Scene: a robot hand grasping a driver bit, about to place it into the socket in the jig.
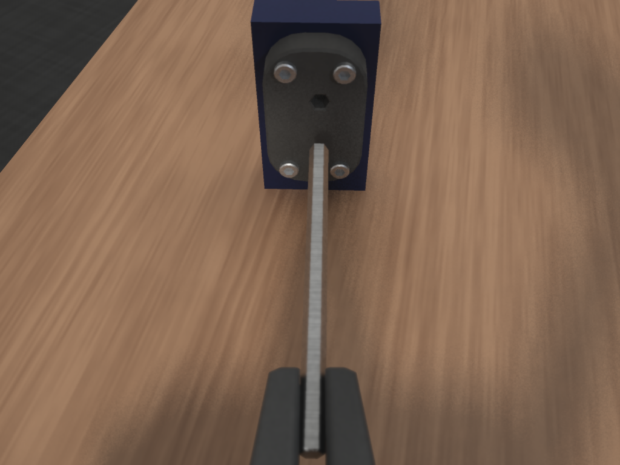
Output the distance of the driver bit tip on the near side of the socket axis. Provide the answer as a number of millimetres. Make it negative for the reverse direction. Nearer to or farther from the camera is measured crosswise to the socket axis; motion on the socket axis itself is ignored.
0.0
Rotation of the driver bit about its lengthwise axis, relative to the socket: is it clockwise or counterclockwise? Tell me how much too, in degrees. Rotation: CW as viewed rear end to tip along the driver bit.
0°
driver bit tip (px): [319, 149]
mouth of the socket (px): [320, 102]
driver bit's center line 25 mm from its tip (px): [316, 236]
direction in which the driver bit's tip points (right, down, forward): [0.02, -0.76, 0.65]
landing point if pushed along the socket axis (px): [320, 102]
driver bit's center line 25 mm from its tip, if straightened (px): [316, 236]
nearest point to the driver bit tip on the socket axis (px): [318, 149]
